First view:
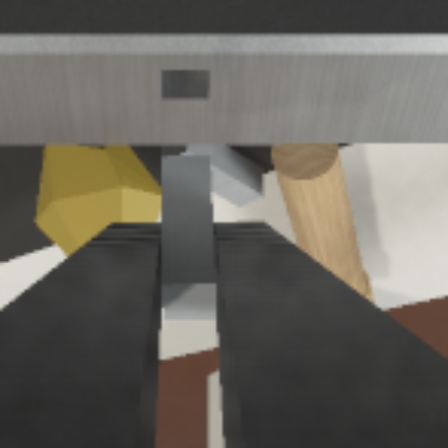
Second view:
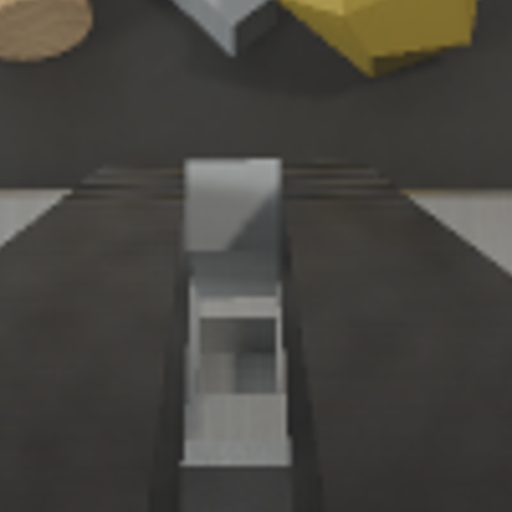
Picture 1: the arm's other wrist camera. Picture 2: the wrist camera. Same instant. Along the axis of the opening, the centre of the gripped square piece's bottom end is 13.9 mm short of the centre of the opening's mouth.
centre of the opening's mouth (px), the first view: (185,85)
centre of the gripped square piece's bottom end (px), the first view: (186,173)
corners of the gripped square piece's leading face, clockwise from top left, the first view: (162,156), (210,155), (210,190), (163,191)
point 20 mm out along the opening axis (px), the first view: (185,196)
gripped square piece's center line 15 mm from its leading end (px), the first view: (187,246)
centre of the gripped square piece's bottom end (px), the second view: (236,258)
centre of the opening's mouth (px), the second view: (238,355)
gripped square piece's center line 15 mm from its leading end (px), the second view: (234,228)
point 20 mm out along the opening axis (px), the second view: (238,264)
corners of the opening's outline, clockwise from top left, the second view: (199,317), (277,318), (278,393), (197,393)
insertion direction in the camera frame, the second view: [-0.01, 0.59, 0.80]
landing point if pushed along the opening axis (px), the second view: (237,321)
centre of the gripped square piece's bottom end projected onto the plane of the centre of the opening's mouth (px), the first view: (185,98)

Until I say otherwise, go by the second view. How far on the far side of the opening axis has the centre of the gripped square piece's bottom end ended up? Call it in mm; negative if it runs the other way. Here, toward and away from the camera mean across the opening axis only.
3.5

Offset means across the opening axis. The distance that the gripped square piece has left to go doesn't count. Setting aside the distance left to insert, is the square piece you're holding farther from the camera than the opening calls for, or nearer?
Farther

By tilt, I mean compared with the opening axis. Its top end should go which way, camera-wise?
Away from the camera.

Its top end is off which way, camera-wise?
Toward the camera.
